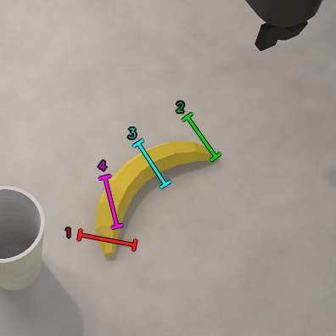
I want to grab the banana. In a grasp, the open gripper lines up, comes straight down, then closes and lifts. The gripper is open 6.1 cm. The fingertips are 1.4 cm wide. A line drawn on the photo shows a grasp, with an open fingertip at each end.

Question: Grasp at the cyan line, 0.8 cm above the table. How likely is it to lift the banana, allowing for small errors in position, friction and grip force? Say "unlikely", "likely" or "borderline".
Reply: likely
